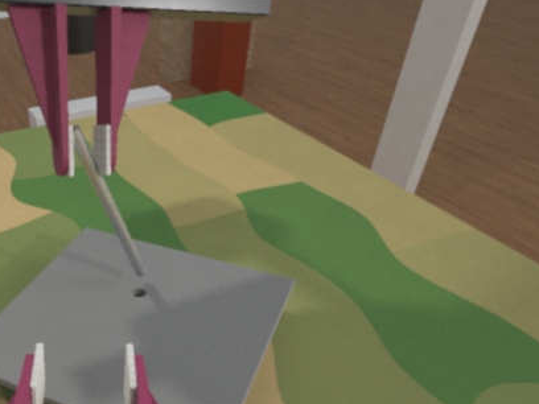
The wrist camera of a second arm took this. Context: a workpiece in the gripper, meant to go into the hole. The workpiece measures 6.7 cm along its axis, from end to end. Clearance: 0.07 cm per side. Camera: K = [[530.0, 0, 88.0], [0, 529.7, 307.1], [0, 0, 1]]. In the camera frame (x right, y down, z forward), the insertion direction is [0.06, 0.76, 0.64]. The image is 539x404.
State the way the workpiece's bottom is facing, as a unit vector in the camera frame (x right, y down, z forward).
[0.39, 0.64, 0.66]
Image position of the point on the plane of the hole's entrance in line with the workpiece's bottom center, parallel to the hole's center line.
(141, 283)
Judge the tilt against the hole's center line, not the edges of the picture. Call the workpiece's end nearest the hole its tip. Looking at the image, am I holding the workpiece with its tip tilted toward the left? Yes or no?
No
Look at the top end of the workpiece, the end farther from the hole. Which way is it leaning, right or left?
Left
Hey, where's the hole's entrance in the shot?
(139, 292)
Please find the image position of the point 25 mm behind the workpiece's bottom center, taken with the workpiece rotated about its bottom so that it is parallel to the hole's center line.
(141, 218)
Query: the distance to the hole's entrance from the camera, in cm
21.2 cm
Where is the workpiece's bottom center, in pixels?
(141, 272)
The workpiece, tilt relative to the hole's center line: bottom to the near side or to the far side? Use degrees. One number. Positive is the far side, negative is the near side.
7
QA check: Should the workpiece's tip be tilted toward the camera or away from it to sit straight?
The tip should be tilted 7° toward the camera.
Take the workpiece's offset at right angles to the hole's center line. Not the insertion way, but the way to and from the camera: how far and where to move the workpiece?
6.1 mm closer to the camera
